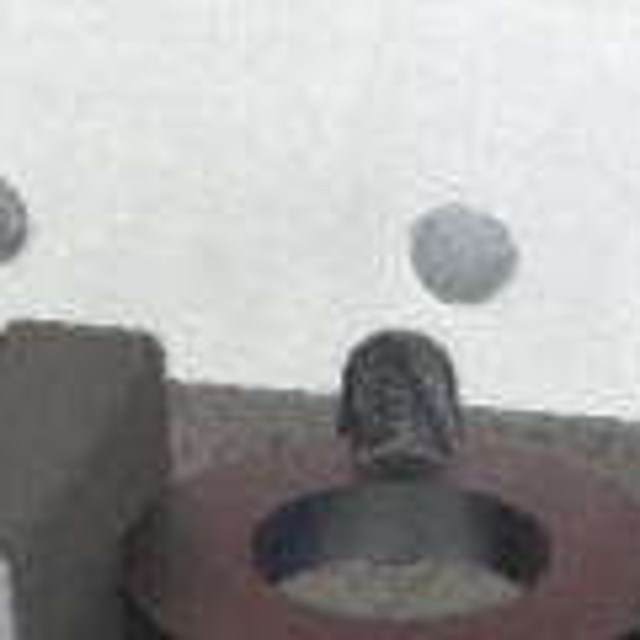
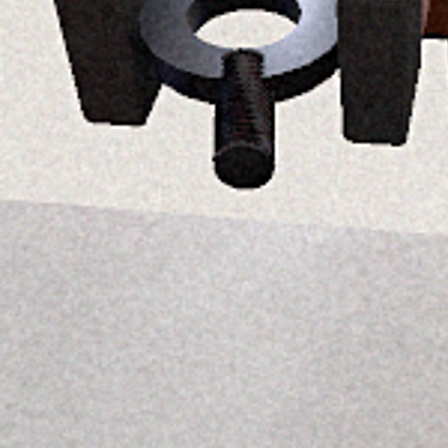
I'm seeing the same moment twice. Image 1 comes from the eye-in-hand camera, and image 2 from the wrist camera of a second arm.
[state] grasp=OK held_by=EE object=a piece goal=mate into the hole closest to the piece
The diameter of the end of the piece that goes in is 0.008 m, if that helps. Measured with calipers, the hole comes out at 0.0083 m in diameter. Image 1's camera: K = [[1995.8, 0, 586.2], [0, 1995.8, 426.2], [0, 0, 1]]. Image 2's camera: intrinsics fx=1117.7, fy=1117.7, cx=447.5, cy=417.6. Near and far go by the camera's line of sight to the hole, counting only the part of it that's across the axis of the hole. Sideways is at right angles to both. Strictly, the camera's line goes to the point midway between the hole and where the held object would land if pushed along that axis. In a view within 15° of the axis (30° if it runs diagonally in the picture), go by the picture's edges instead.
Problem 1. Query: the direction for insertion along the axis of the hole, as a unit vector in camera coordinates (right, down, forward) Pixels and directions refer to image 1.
[0.09, -0.38, 0.92]
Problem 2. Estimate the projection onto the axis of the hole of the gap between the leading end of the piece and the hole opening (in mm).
28.8 mm
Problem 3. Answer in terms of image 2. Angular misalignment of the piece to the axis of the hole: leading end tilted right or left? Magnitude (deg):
right, 9.9 deg
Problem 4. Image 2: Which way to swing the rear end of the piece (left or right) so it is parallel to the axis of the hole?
right
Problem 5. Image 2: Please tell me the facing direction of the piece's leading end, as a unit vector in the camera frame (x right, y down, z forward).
[0.10, 0.81, -0.58]
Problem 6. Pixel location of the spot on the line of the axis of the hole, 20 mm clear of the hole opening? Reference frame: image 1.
(417, 348)
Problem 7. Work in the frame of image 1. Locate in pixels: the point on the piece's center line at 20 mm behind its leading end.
(400, 509)
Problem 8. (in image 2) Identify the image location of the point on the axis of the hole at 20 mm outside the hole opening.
(233, 223)
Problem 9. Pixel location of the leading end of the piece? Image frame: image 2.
(243, 168)
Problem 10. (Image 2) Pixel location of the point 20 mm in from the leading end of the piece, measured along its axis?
(245, 69)
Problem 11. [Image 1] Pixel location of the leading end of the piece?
(399, 380)
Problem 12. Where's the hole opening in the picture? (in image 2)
(197, 348)
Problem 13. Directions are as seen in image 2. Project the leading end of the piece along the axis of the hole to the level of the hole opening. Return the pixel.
(193, 342)
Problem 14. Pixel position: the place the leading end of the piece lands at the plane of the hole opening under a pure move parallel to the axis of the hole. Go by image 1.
(464, 250)
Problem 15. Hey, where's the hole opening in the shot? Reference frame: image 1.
(460, 262)
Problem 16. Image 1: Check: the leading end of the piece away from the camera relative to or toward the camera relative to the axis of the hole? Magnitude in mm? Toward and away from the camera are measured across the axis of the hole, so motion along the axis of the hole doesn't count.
toward, 1.1 mm
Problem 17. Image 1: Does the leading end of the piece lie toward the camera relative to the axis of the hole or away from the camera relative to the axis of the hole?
toward
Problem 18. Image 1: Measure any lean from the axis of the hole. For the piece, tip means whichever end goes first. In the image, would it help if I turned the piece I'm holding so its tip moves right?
Yes
